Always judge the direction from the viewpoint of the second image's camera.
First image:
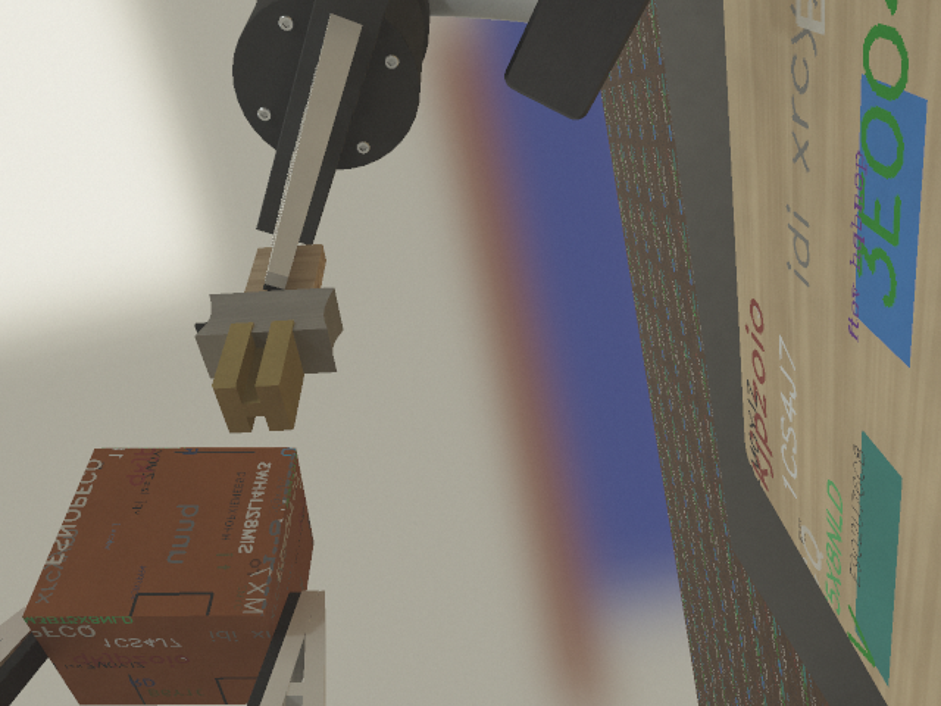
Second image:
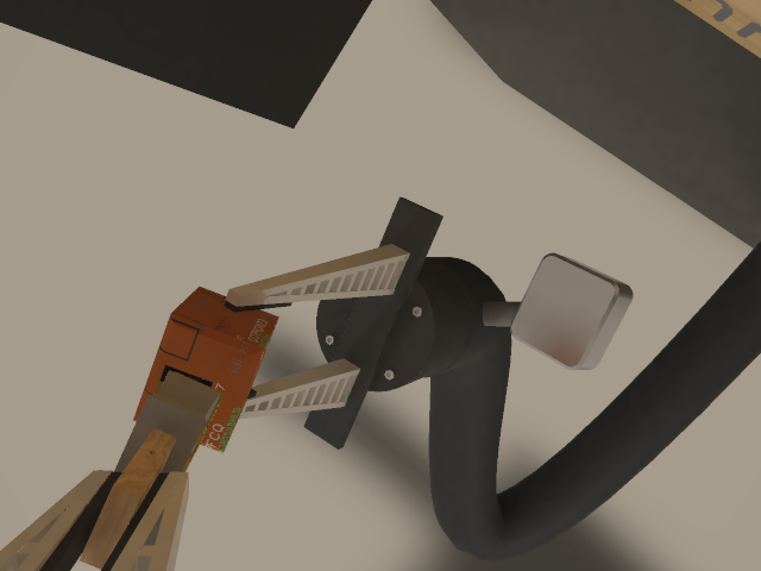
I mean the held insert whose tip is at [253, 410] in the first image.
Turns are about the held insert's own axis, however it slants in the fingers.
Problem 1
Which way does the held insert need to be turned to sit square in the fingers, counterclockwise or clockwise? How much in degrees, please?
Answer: counterclockwise, 25°
